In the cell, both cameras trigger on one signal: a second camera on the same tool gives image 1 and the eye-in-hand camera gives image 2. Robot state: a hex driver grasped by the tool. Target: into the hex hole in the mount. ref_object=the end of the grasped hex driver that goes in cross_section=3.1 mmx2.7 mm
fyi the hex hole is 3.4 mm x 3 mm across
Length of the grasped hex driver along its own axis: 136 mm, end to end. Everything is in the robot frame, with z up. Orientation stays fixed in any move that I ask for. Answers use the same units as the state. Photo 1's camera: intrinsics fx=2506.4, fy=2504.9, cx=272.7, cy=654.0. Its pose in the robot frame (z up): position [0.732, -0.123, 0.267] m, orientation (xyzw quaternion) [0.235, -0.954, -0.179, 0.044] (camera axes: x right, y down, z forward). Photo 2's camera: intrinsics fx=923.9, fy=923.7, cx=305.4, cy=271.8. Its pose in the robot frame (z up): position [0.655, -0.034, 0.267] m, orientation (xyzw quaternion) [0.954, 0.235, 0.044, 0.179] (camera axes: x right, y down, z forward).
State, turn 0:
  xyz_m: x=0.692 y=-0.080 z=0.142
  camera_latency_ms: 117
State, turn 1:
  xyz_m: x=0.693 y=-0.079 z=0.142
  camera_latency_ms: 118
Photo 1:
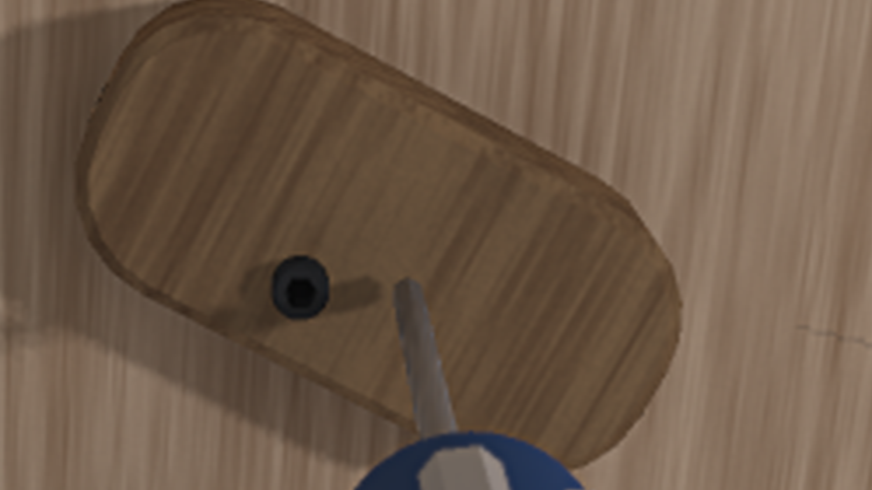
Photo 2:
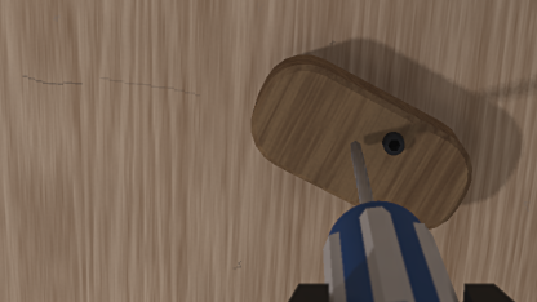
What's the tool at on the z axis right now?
0.142
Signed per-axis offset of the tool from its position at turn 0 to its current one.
x=0.001 y=0.001 z=0.000
